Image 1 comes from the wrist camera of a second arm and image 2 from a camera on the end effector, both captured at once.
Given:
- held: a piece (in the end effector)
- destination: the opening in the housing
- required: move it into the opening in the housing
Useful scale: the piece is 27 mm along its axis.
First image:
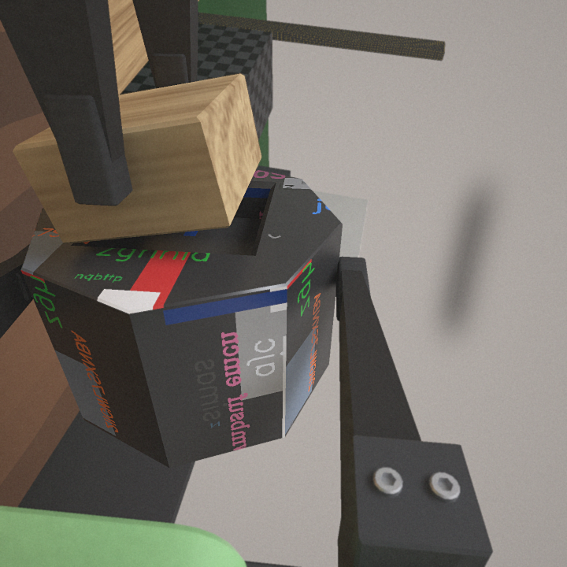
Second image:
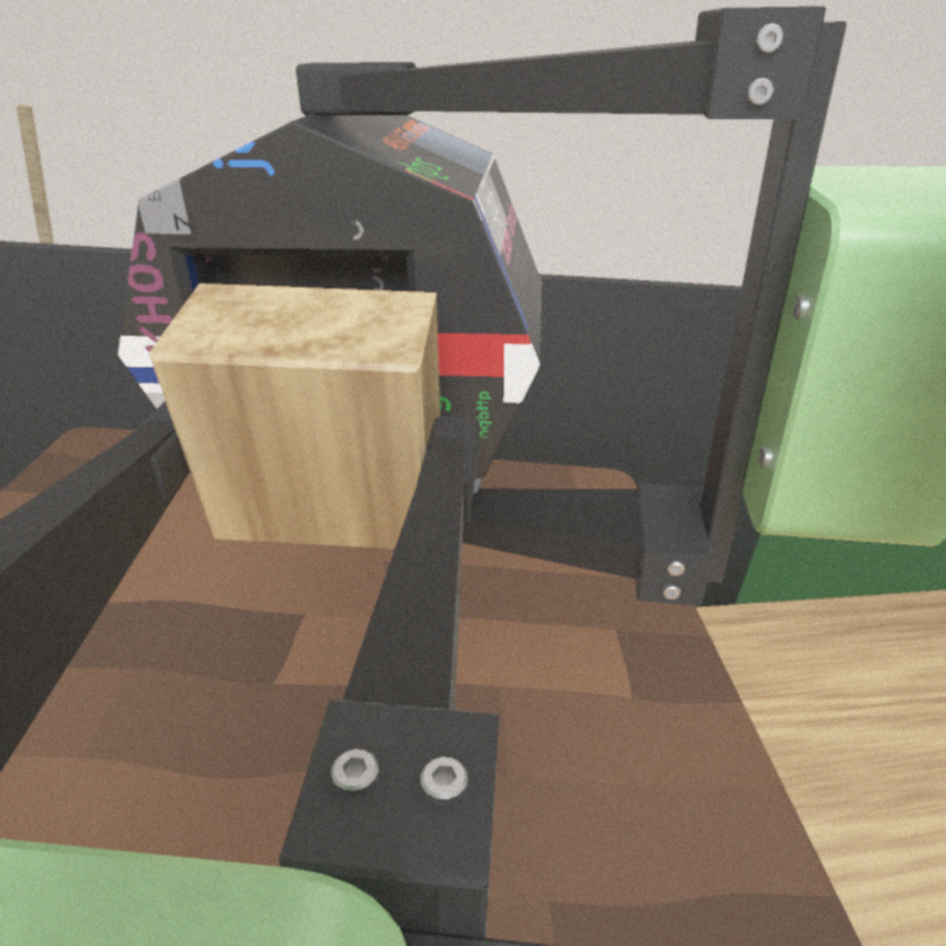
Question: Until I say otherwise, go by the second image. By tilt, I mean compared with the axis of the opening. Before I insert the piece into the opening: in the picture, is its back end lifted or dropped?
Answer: Dropped
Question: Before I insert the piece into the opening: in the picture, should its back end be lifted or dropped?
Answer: Lifted
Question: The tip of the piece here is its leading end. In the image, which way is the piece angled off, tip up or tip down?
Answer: Tip up
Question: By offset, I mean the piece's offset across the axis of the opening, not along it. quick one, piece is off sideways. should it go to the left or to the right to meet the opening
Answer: to the left
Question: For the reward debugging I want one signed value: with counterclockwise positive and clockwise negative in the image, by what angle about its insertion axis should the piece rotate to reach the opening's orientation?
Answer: 2°
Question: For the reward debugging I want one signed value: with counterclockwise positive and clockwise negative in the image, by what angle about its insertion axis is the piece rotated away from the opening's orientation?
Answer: -2°
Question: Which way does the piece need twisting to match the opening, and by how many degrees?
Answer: Counterclockwise, 2°
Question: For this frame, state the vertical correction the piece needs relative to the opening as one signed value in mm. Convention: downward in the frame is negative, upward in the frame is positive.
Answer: +1.0 mm
